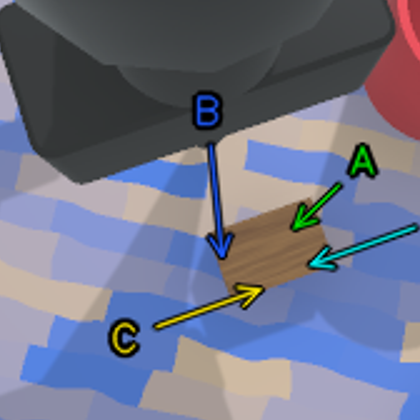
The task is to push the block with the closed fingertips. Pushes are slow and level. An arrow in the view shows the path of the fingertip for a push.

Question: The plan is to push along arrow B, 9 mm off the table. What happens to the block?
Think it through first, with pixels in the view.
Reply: The push goes from (210, 145) to (222, 256).
In the view, it goes mostly down.
The center of mass is at (270, 250).
The push's line passes left of the center of mass.
Pushing down, left of the center of mass, turns it counterclockwise.
Answer: It slides, and turns counterclockwise by about 30° (seen from above).
